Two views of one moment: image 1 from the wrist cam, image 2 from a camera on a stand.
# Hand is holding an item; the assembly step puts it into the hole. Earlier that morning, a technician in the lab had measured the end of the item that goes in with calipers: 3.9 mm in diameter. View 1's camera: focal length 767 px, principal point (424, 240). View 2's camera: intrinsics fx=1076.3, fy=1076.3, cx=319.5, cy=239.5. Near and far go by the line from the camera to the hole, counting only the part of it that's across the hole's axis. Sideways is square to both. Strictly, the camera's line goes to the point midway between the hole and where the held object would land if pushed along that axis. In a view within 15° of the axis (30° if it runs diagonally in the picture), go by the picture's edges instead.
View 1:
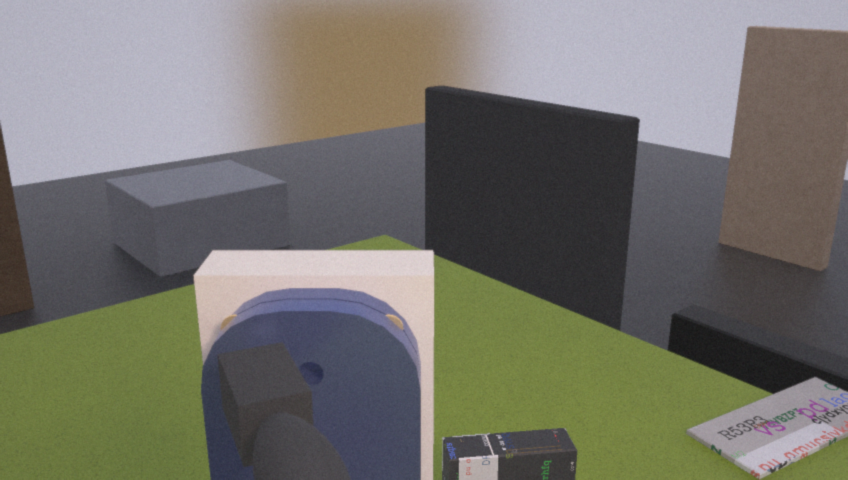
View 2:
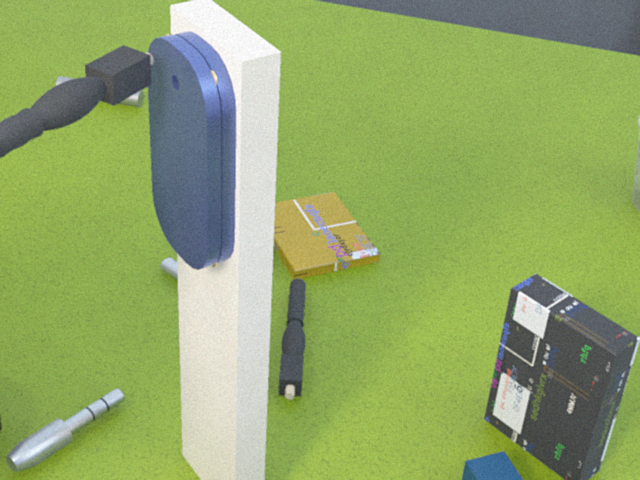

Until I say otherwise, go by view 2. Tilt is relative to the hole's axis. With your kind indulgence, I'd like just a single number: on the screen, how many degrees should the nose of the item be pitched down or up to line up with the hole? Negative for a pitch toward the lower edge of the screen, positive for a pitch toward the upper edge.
-11°

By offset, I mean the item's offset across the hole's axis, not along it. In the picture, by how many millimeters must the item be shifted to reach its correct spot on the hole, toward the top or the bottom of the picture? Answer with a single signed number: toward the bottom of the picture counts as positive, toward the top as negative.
+8.5 mm

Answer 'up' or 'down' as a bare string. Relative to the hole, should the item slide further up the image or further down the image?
down

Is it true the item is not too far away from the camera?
No

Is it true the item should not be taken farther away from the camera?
Yes

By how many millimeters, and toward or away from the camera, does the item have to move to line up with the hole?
6.2 mm toward the camera.

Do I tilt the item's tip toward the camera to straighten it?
Yes.

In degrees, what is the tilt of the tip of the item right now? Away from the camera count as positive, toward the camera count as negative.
+21°

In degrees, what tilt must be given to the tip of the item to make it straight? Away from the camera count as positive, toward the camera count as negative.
-21°
